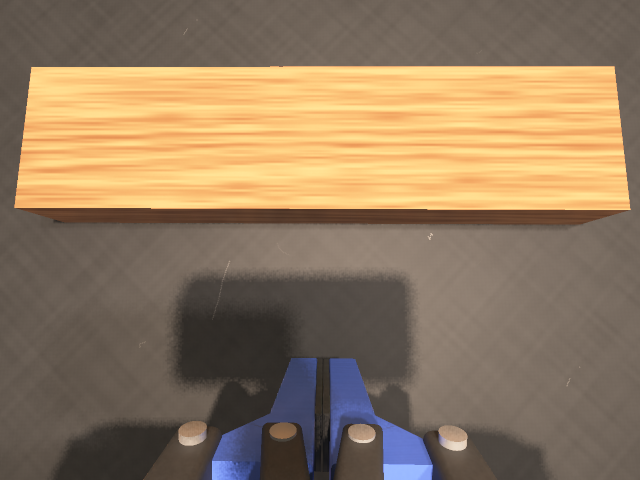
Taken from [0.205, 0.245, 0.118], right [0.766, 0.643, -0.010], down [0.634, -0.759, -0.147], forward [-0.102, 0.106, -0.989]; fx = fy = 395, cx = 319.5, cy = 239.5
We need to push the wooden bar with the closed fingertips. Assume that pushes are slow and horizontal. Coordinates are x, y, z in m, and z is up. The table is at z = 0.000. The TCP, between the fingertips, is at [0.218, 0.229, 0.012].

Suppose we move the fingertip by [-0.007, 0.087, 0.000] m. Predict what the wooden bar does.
It slides, and turns counterclockwise by about 20° (seen from above).
